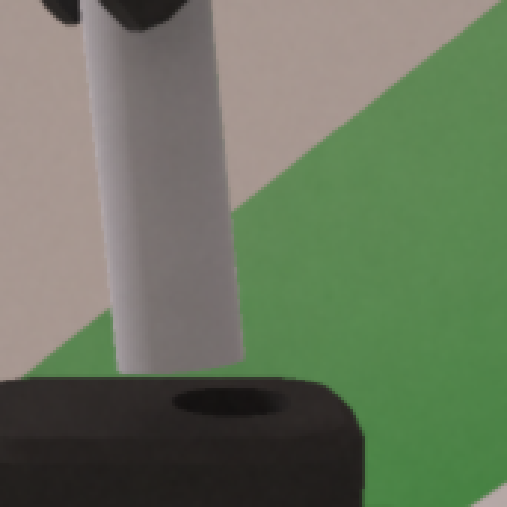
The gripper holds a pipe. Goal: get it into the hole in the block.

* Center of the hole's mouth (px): [232, 401]
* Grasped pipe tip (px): [181, 363]
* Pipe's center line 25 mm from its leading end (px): [151, 59]
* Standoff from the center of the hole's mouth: 5 mm
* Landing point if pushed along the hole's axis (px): [180, 424]
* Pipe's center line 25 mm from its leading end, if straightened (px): [181, 57]
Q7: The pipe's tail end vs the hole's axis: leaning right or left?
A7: Left
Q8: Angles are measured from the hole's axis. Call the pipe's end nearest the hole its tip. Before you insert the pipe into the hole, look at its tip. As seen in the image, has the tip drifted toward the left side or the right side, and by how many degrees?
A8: The right side, 6 degrees
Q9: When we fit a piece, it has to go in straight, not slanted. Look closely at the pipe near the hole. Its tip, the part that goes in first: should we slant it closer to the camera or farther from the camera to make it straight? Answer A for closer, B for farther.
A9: B
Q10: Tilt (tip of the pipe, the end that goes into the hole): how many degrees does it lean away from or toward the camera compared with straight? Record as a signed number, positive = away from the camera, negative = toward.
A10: -5°
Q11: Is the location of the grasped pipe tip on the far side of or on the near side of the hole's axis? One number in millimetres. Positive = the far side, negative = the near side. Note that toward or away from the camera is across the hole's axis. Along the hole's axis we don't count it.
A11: -8
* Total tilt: 8°
